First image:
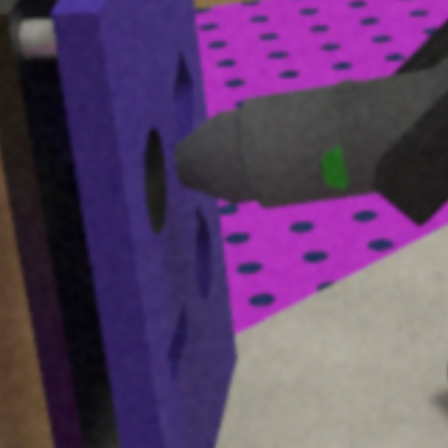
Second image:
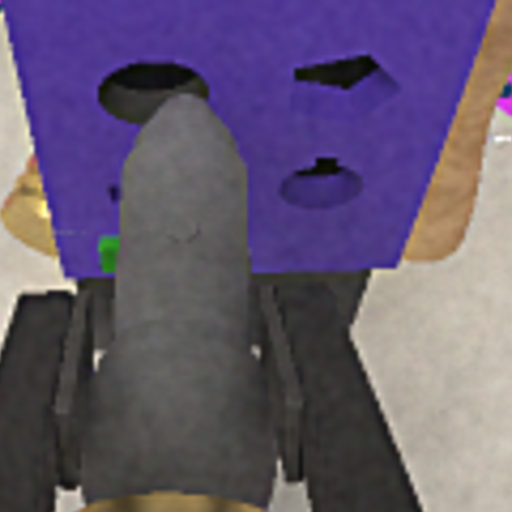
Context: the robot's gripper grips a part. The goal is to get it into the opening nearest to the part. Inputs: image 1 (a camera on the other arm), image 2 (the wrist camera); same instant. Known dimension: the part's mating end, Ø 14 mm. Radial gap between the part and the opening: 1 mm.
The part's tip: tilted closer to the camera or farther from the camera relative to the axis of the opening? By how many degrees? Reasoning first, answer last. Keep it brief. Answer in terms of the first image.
If it were straight, the part would be seen about 79° from end-on
It's seen about 73° from end-on
Its back end leans 79 - 73 = 6° closer to the camera, so its tip points farther from the camera
Answer: 6 deg farther
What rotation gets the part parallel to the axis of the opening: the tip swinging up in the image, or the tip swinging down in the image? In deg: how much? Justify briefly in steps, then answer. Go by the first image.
Tip at [181, 164]
30 mm back along its center line: [377, 135]
If it were straight, that would be at [382, 157]
The difference has a component of 21.9 px up in the image
At about 6.85 px/mm, that's 21.9 / 6.85 = 3.2 mm
Its back end leans asin(3.2 / 30) = 6° that way, so its tip points down in the image
Answer: 6 deg up
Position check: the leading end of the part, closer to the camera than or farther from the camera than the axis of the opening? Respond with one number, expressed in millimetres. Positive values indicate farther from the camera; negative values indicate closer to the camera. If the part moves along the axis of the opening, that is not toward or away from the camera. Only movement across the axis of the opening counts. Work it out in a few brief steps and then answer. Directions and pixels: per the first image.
The first image: tip at [181, 164], opening at [155, 181]
The second image: tip at [185, 110], opening at [153, 94]
Let g be the gap along the axis, d the offset away from the first image's camera, and s the offset downward in the first image
s ≈ -2.3 mm
In the first image it looks 3.9 mm out along the axis: 0.98 g + 0.21 d = 3.9
In the second image it looks 4.5 mm across the axis (right is positive): 0.9 d - 0.43 s = 4.5
Solving: g = 3.1 mm, d = 3.9 mm
Answer: 3.9
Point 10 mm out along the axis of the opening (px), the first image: [223, 178]
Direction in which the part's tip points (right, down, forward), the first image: [-0.97, 0.13, 0.21]
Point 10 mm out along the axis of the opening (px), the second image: [155, 153]
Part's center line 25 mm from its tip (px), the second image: [182, 254]
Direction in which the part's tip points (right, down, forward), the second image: [0.05, -0.85, 0.53]
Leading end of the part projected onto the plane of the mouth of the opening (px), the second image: [185, 92]
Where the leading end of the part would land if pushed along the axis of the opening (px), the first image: [160, 165]
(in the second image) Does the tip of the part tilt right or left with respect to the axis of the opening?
Right
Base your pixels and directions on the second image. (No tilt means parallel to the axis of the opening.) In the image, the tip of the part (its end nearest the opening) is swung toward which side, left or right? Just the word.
right
